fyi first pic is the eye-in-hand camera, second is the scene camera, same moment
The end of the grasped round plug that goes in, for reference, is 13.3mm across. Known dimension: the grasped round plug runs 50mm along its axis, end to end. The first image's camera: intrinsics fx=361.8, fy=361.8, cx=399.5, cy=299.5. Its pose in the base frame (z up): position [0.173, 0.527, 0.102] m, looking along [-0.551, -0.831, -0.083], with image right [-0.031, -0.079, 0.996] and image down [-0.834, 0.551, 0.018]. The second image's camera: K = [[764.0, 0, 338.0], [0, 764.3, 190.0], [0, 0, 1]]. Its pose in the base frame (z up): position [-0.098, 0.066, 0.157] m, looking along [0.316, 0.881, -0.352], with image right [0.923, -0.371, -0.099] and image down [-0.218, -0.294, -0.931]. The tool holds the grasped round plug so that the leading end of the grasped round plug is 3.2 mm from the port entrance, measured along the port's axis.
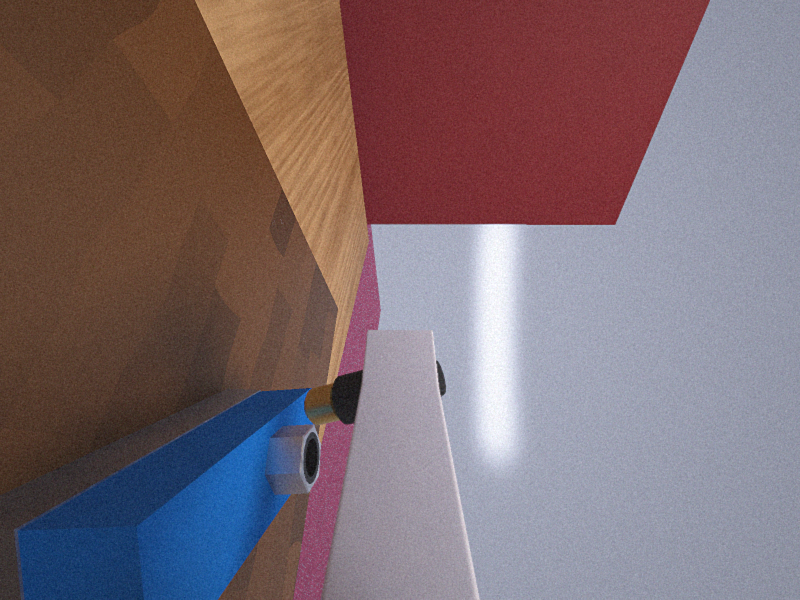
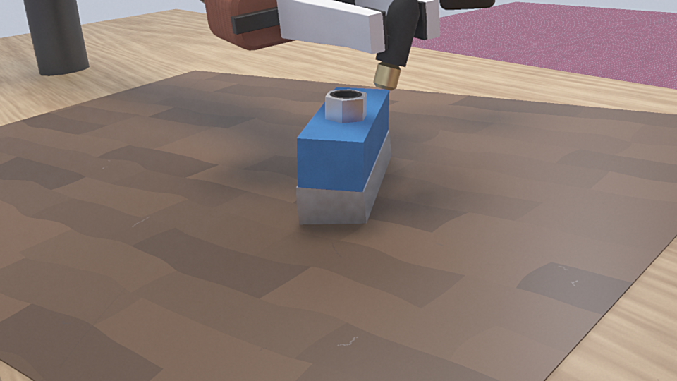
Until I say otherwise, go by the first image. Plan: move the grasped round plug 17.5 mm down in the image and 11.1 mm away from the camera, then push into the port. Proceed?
No. Swing the grasped round plug's rear end 7.2° down in the image and 14.8° away from the camera, pivoting on its tip. Then make that move, and slide it straight in.
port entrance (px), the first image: [311, 457]
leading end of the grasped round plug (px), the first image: [311, 407]
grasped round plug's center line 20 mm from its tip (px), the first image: [359, 396]
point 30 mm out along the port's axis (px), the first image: [390, 453]
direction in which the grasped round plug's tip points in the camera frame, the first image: [-0.92, 0.28, 0.28]
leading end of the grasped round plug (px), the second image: [383, 88]
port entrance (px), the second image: [345, 94]
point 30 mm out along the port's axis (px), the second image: [346, 39]
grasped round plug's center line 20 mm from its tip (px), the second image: [393, 52]
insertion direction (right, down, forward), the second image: [0.00, 0.93, 0.37]
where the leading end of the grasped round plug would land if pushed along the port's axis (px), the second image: [383, 94]
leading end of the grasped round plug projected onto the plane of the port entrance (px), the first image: [302, 408]
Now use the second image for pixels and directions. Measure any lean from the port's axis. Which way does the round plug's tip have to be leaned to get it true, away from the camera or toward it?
Away
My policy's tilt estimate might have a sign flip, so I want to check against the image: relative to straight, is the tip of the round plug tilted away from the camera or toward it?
The tip is tilted toward the camera.
